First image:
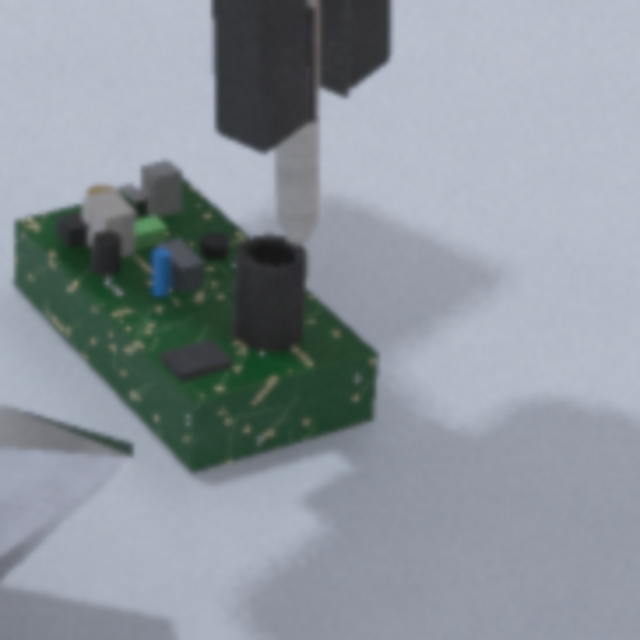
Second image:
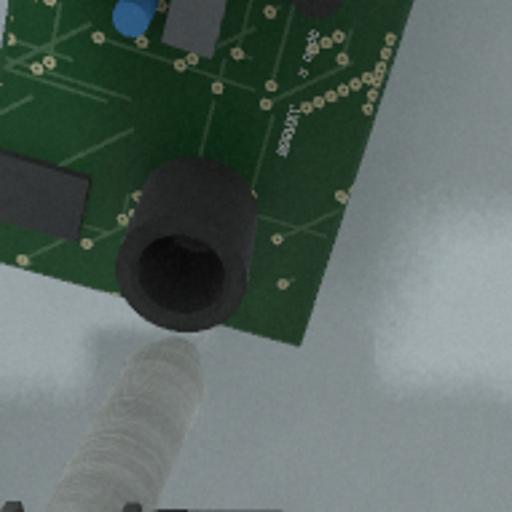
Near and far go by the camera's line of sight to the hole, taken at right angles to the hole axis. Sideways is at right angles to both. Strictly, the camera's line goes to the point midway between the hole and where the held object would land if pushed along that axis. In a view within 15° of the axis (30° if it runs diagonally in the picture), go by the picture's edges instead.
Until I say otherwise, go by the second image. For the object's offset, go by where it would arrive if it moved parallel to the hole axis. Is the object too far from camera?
Yes
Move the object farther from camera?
No
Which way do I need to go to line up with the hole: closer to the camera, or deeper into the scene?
Closer to the camera.
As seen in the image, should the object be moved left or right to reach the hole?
Left
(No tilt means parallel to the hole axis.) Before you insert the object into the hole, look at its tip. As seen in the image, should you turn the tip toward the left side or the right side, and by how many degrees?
The left side, 6 degrees
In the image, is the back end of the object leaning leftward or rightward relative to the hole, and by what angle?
Leftward, 6°
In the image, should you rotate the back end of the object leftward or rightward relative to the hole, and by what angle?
Rightward, 6°
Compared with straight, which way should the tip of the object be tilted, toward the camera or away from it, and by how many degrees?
Away from the camera, 3°
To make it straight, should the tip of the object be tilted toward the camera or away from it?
The tip should be tilted 3° away from the camera.
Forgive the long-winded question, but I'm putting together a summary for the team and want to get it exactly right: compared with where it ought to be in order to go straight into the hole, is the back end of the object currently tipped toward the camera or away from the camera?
Away
